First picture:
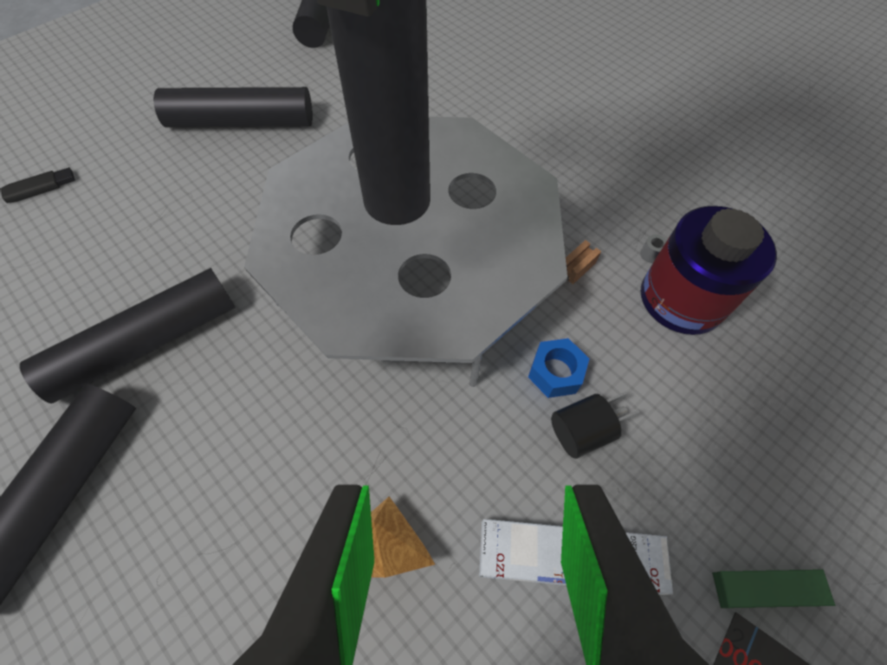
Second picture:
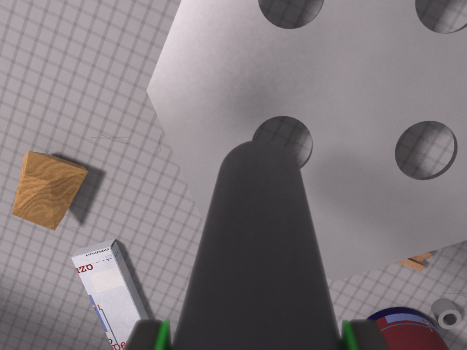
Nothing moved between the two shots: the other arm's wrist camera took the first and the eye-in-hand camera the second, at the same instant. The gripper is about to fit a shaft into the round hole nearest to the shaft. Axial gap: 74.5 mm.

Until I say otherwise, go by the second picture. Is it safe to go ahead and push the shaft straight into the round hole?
No. Move the shaft 1.3 cm right and 0.7 cm down in the image. Then slide it straight in.
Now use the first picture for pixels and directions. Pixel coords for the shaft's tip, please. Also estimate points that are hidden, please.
(397,198)
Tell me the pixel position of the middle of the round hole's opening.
(424,275)
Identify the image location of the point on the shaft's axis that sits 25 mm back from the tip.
(392,156)
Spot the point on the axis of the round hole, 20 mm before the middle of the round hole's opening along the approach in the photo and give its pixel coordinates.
(424,254)
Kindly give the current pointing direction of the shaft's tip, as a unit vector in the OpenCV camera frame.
[-0.01, 0.46, 0.89]
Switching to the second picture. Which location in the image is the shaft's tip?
(259,180)
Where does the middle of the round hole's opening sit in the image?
(282,146)
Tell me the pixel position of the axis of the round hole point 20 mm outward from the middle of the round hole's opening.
(284,156)
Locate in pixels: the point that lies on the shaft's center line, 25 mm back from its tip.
(259,205)
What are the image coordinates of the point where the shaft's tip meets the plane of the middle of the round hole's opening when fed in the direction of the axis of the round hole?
(256,133)
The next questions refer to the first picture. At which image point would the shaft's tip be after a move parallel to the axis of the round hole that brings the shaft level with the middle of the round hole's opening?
(404,288)
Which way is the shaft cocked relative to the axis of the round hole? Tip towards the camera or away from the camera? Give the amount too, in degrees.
1° away
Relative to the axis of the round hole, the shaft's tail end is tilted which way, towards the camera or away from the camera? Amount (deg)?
1° towards
